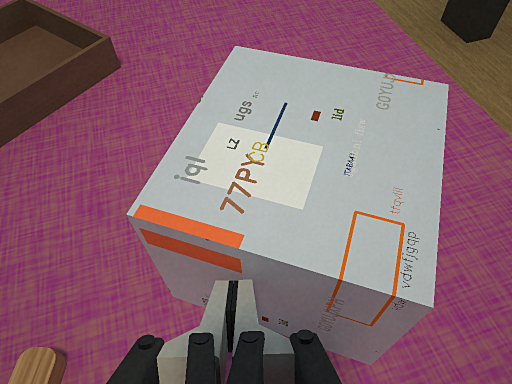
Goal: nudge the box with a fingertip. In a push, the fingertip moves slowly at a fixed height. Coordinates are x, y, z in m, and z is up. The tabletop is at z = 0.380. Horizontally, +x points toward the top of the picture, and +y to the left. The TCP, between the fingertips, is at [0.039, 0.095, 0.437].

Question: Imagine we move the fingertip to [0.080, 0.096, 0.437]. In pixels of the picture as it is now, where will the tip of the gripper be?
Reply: [237, 210]

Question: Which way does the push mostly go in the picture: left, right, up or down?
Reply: up

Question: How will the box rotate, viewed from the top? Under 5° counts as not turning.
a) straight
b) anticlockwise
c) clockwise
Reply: c

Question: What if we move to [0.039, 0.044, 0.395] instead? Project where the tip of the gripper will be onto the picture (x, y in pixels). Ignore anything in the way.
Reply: [349, 330]

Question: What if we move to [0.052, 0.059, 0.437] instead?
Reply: [326, 266]

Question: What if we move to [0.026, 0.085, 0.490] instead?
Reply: [258, 276]

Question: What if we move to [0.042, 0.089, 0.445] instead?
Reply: [251, 282]
